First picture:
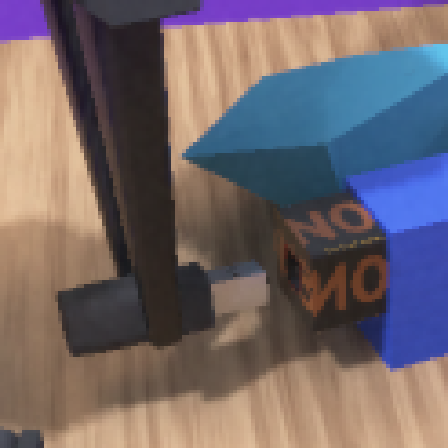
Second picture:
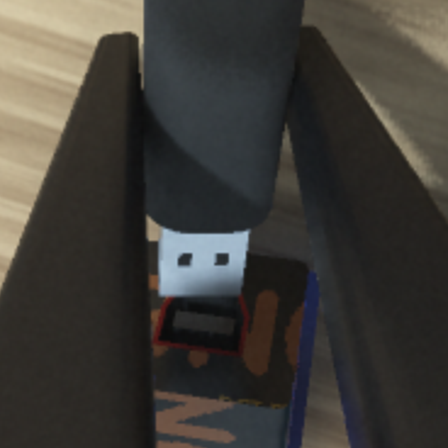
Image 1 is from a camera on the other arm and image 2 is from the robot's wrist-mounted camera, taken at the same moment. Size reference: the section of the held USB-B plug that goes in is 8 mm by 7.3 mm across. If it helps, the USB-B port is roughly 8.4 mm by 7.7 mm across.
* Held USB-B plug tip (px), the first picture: (263, 283)
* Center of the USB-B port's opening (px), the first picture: (293, 270)
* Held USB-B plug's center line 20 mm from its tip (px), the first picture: (168, 303)
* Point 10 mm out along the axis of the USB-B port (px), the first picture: (248, 282)
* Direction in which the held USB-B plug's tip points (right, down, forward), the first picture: [0.95, -0.22, 0.24]
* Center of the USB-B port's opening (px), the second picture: (204, 317)
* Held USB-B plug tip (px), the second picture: (197, 268)
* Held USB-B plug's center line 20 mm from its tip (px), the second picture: (210, 121)
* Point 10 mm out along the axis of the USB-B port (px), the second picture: (204, 254)
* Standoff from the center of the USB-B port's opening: 7.1 mm
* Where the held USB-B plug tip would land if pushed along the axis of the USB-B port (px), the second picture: (197, 313)
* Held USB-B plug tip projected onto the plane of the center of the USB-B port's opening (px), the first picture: (295, 274)
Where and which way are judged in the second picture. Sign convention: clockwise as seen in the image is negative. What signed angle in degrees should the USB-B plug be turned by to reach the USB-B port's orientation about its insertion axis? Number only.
-14
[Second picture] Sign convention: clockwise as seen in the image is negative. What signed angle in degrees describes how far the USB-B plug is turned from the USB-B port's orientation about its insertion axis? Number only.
14
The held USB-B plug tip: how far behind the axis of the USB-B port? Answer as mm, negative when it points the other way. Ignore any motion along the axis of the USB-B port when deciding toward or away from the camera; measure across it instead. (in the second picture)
0.6
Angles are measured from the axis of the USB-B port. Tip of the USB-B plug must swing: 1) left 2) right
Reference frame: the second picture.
2
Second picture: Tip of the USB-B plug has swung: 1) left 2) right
1
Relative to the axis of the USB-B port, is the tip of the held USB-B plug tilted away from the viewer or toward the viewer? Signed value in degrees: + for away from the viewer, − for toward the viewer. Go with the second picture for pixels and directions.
1
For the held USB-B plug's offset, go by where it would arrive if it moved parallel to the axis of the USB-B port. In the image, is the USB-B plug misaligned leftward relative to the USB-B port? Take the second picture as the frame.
Yes
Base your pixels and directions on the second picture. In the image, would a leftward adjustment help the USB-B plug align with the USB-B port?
No
